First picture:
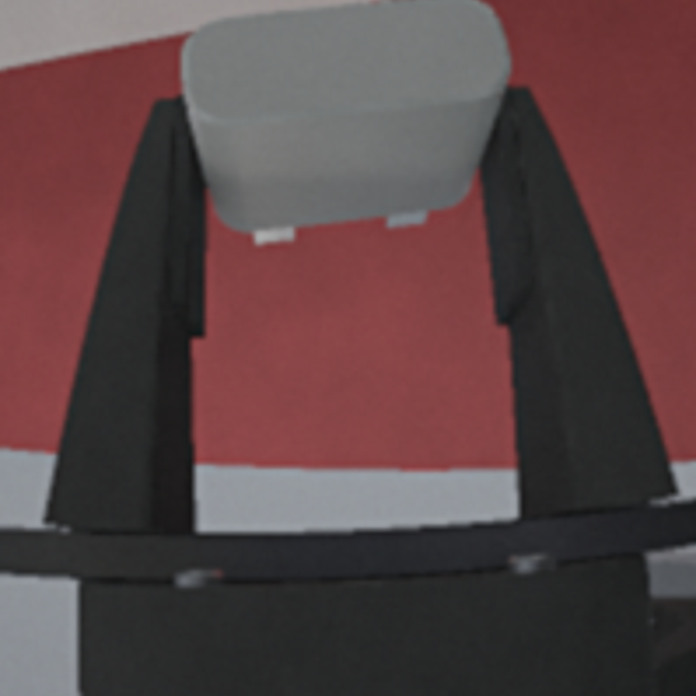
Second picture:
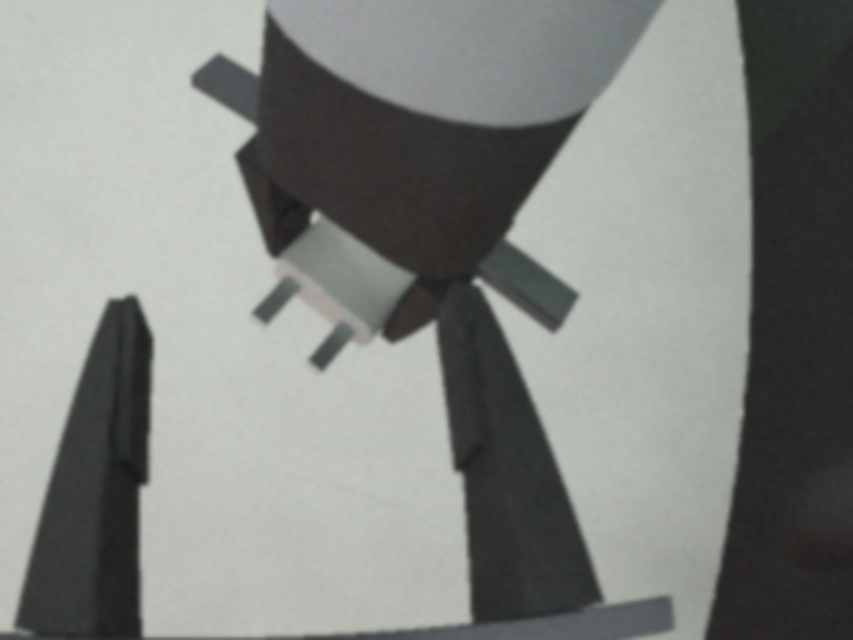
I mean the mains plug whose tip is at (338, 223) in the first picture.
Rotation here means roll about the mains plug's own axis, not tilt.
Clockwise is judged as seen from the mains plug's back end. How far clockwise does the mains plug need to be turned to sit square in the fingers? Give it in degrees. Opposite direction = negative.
+6

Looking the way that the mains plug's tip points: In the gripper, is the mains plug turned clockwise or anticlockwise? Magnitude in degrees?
6 degrees anticlockwise

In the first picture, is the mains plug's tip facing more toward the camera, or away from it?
away
